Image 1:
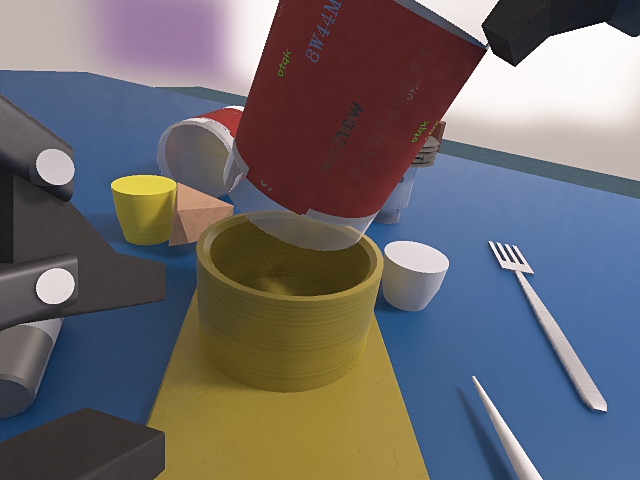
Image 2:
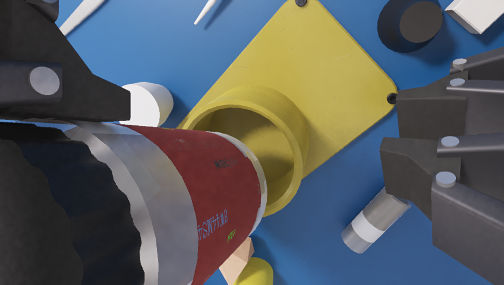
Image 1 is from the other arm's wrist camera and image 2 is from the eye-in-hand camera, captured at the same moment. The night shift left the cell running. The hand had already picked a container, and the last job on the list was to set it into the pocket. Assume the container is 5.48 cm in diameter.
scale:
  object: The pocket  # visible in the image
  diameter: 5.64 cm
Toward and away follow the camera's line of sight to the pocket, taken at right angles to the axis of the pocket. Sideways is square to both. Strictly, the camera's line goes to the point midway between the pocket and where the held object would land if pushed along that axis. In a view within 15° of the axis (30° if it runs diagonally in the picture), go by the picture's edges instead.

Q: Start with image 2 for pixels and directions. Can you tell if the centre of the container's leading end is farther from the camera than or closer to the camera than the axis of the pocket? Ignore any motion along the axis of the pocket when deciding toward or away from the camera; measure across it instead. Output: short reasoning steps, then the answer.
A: Image 2: leading end at (212, 189), pocket at (236, 163)
Image 1: leading end at (296, 199), pocket at (292, 246)
Let g be the gap along the axis, d the offset away from image 2's camera, and s the offset to the right in image 2
s ≈ -2.5 mm
In image 2 it looks 16.8 mm out along the axis: 0.52 g + 0.85 d + 0.01 s = 16.8
In image 1 it looks 17.0 mm out along the axis: 0.89 g + 0.45 d - 0.11 s = 17.0
Solving: g = 12.7 mm, d = 12.0 mm
Answer: farther
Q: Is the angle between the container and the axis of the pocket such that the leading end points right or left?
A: right
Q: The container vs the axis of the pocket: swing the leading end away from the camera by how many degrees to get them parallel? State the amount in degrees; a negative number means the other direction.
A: -17
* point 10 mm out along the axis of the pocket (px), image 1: (295, 220)
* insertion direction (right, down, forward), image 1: [-0.13, 0.89, 0.44]
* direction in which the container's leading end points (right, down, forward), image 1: [-0.41, 0.70, 0.59]
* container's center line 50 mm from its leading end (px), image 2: (147, 213)
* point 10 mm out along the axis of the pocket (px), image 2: (230, 172)
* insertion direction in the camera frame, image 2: [0.25, -0.36, 0.90]
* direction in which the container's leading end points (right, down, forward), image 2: [0.28, 0.00, 0.96]
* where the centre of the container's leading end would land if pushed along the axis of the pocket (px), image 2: (221, 176)
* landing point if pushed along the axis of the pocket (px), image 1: (292, 231)
